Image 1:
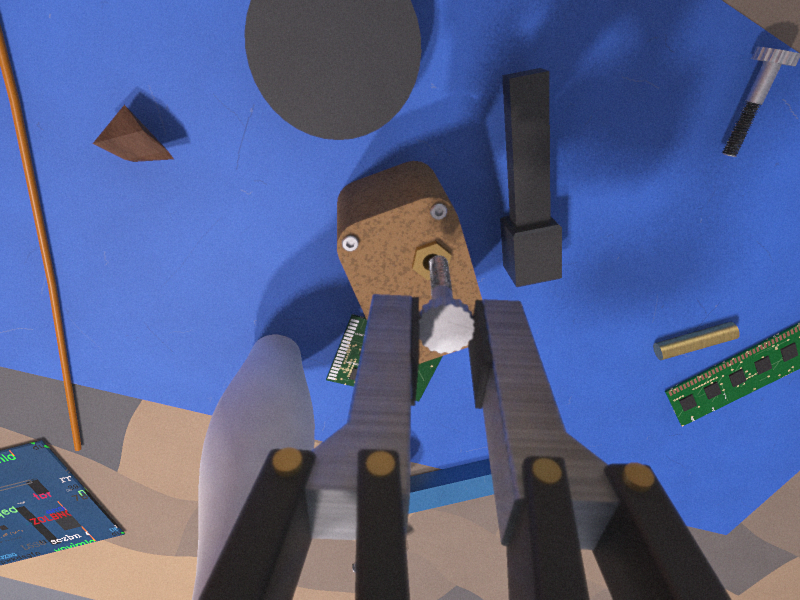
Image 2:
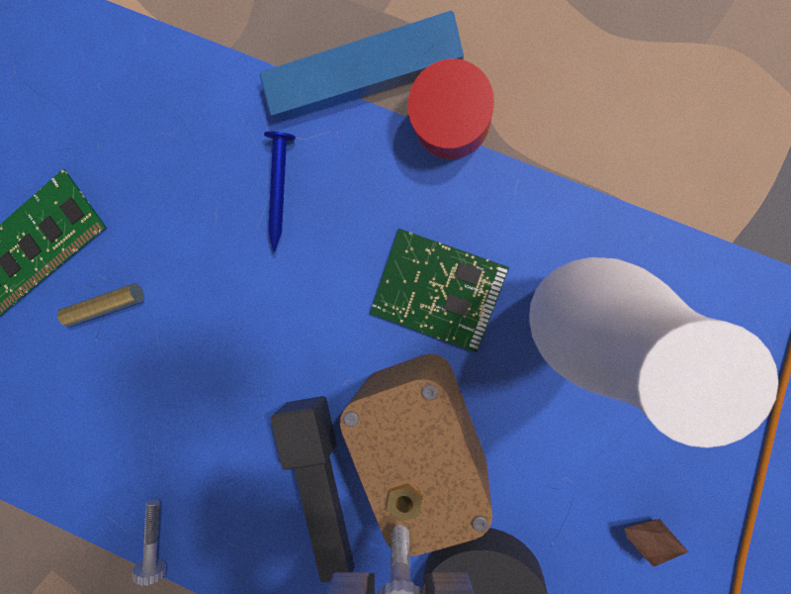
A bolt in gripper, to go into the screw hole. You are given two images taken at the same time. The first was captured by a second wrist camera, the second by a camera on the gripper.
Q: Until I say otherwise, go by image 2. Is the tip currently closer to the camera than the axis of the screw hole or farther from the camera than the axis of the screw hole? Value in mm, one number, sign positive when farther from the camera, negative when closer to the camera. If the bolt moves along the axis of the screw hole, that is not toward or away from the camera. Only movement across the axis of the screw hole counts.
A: 4.6
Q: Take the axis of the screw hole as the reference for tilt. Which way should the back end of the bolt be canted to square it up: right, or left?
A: It should be canted left.
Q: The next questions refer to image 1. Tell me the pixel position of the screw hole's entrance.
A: [432, 262]
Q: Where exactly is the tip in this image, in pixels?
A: [438, 263]
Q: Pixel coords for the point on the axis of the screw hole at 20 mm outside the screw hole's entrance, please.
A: [442, 292]
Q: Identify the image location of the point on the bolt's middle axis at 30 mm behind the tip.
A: [443, 314]
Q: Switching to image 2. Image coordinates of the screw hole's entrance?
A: [404, 504]
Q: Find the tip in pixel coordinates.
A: [400, 532]
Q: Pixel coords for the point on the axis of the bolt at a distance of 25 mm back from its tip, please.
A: [400, 583]
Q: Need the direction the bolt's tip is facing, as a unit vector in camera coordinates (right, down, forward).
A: [0.00, -0.13, 0.99]
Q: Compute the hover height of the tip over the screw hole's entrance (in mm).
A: 10.3 mm
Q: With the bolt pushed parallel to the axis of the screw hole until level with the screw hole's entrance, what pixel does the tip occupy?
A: [403, 516]
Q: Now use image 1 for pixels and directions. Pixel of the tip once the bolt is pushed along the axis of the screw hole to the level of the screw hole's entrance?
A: [433, 249]
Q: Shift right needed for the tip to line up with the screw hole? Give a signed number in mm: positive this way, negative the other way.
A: -1.9
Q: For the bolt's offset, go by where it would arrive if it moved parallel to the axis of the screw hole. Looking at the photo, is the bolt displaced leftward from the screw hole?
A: No
